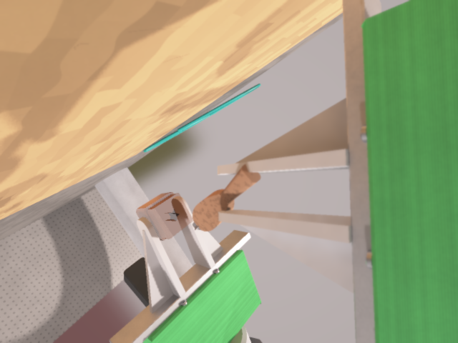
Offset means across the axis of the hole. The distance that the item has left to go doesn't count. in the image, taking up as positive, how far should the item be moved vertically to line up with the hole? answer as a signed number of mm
+7.1 mm
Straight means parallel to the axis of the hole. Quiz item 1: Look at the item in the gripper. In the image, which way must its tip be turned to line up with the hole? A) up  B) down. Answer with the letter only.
A
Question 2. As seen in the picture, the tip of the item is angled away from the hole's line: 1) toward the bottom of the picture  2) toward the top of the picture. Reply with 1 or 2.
1
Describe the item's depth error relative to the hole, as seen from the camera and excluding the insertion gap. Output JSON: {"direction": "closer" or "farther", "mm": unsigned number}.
{"direction": "farther", "mm": 1.8}
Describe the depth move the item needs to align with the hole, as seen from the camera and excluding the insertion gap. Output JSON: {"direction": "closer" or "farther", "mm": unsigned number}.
{"direction": "closer", "mm": 1.8}
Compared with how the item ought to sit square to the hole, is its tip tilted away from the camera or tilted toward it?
Away from the camera
